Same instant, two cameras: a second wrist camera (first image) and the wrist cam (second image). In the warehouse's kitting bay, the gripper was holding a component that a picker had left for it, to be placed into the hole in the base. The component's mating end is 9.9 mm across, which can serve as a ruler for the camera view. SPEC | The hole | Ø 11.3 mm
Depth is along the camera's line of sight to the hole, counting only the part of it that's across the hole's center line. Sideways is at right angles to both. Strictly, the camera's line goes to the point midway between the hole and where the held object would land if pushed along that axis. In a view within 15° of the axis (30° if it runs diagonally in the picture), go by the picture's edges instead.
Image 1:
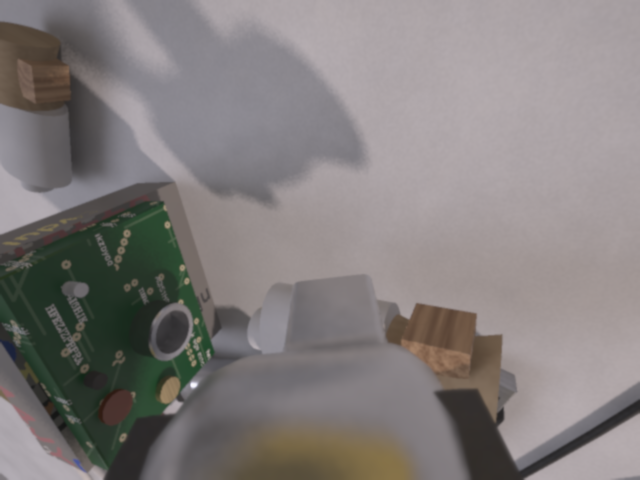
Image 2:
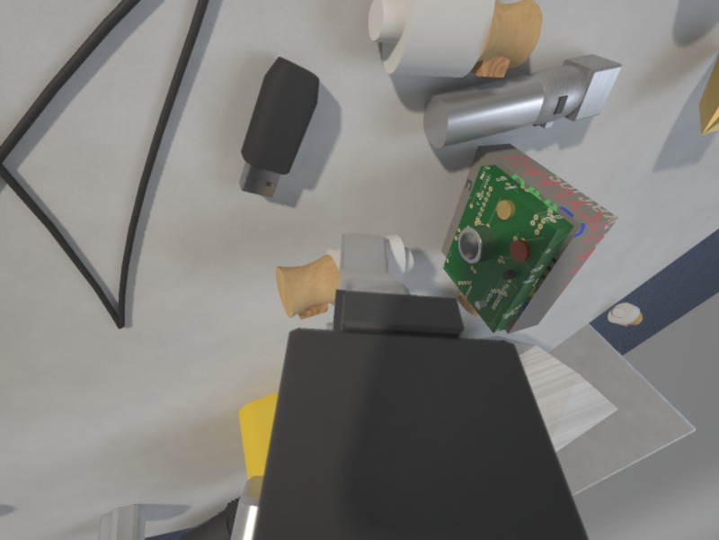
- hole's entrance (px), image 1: [173, 331]
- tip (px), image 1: [260, 326]
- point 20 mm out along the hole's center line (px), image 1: [236, 344]
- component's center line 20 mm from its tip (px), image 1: [337, 346]
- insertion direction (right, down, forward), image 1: [-0.91, -0.04, 0.40]
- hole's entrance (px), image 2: [468, 245]
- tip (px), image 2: [406, 258]
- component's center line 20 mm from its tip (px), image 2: [361, 271]
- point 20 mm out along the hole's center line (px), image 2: [425, 254]
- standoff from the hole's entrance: 25.8 mm
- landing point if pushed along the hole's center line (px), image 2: [461, 248]
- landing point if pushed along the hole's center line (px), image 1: [177, 312]

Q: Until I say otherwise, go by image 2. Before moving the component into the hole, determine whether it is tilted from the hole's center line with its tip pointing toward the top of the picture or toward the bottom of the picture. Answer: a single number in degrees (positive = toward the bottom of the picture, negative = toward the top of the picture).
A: -3.8

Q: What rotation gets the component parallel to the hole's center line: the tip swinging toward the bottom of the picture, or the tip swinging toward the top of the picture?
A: down

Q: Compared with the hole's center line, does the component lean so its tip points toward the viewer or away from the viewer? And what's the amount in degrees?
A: 4.0 degrees away

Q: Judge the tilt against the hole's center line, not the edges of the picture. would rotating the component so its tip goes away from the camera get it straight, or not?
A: no

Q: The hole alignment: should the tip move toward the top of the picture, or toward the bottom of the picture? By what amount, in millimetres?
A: 0.4 mm up

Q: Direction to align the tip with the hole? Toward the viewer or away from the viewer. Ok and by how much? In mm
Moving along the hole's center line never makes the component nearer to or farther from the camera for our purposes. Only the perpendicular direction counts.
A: 4.9 mm toward

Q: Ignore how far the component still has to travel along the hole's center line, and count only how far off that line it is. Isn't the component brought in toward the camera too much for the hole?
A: No

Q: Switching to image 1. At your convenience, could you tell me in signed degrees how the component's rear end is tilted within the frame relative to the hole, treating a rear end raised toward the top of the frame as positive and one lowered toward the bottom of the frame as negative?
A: -4.1°
